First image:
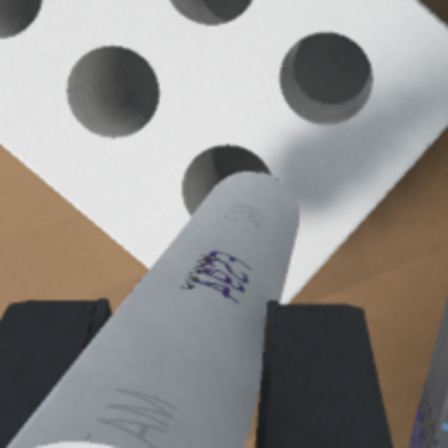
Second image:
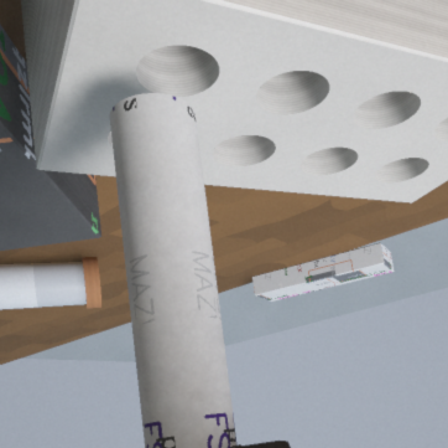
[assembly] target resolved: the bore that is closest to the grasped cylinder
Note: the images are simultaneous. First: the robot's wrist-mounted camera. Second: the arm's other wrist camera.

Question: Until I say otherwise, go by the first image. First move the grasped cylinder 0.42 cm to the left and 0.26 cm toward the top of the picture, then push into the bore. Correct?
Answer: Yes. It's already straight, so go ahead.
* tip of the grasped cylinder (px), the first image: [251, 219]
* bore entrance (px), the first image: [227, 190]
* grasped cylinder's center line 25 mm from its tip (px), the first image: [230, 262]
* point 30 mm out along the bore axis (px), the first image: [195, 234]
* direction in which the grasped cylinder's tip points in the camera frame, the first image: [0.00, -0.11, 0.99]
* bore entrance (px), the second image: [178, 72]
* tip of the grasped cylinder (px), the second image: [153, 117]
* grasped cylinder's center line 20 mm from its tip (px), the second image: [167, 239]
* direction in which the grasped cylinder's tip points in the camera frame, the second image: [-0.14, -0.98, 0.12]
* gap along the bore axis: 0.81 cm
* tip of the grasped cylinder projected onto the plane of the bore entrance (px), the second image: [147, 70]
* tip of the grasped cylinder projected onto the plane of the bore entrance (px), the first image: [257, 208]

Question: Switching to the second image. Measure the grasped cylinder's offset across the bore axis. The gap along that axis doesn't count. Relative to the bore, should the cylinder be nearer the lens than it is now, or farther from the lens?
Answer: Farther
